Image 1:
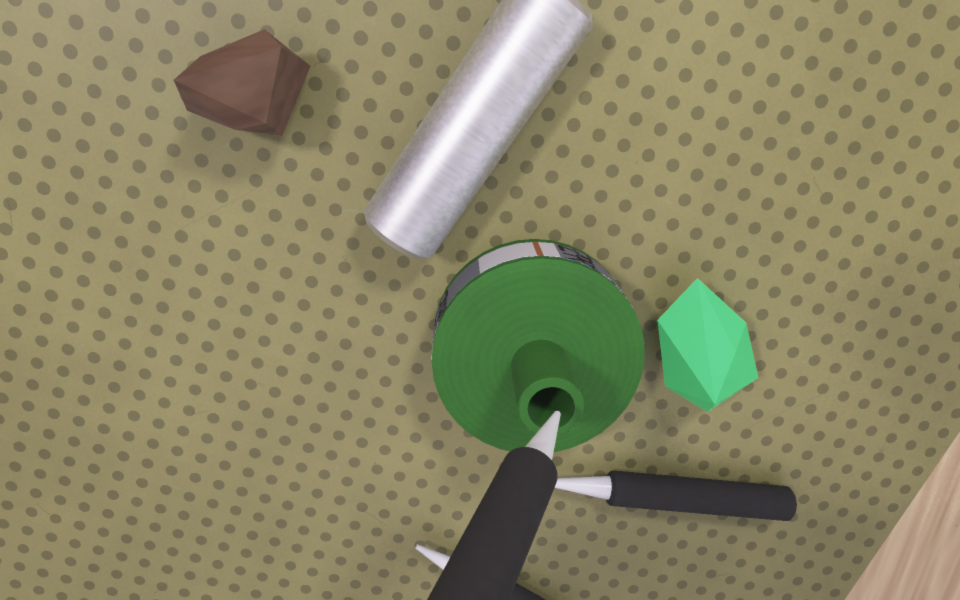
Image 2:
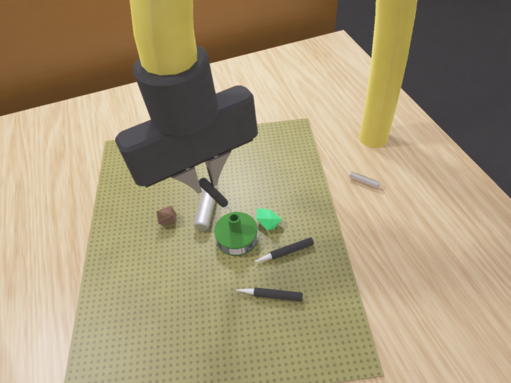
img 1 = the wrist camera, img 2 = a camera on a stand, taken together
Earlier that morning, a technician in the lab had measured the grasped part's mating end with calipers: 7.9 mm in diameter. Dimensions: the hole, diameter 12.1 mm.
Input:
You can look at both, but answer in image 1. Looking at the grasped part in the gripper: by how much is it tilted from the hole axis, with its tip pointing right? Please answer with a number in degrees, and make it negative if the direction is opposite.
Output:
+20
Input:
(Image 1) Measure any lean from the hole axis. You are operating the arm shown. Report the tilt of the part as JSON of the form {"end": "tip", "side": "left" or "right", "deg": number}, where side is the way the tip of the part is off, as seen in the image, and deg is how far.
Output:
{"end": "tip", "side": "right", "deg": 20}
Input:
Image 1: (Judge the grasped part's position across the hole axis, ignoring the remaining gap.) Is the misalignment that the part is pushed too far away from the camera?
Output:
No
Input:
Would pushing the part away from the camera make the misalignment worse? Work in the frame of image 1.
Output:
No
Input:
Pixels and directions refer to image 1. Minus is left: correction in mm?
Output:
-1 mm
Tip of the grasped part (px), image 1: (557, 413)
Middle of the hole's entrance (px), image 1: (551, 408)
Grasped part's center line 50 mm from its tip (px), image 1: (492, 550)
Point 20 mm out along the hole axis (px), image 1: (562, 450)
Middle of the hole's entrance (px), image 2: (233, 217)
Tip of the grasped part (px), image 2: (231, 210)
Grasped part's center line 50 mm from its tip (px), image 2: (216, 195)
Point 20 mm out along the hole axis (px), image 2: (232, 209)
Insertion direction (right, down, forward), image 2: [0.05, 0.63, 0.78]
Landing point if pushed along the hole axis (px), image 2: (232, 215)
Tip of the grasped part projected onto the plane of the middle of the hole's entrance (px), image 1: (551, 392)
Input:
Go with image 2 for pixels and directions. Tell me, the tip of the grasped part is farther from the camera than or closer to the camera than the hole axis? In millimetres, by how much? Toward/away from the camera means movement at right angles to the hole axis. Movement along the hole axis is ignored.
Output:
Farther, 4 mm
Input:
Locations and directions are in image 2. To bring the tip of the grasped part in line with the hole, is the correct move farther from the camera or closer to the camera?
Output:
Closer
